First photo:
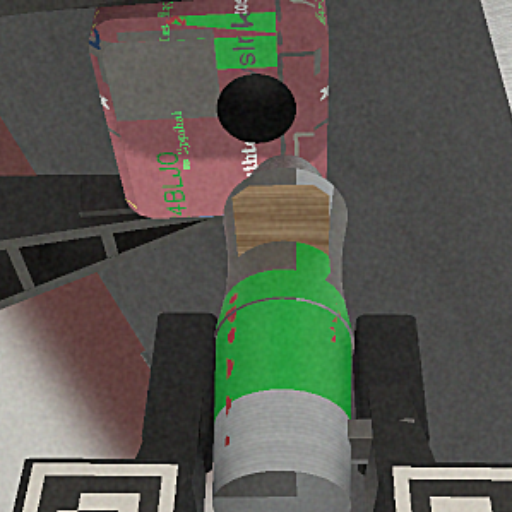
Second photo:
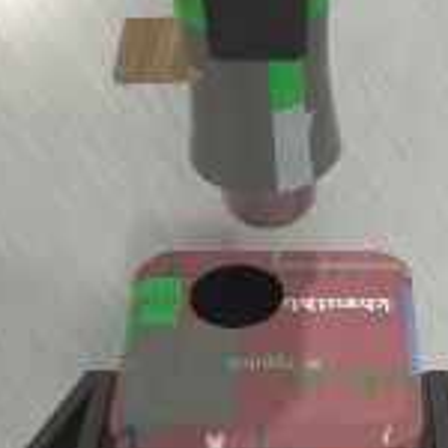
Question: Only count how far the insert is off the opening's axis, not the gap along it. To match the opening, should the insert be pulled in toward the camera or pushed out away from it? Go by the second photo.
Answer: Pulled in

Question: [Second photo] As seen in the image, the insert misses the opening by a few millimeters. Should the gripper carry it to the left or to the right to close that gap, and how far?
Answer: To the left, 5.3 mm

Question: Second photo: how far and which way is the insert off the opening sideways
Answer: 5.3 mm right

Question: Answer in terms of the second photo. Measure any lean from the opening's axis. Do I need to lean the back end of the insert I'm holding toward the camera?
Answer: No.

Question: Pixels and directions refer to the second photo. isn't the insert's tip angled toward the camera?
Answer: no

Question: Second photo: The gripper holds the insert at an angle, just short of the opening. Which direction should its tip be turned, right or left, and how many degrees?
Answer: Left, 2 degrees

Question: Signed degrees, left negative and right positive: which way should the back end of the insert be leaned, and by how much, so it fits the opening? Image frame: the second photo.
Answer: +2°

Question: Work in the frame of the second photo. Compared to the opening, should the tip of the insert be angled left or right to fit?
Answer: Left.
